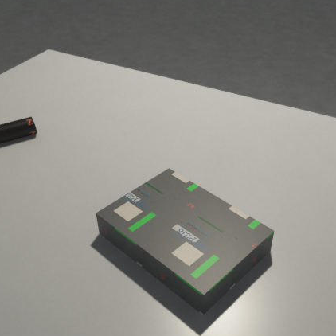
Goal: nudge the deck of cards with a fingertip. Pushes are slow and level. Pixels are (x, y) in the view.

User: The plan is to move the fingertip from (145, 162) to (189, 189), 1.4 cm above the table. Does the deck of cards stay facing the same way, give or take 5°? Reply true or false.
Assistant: false
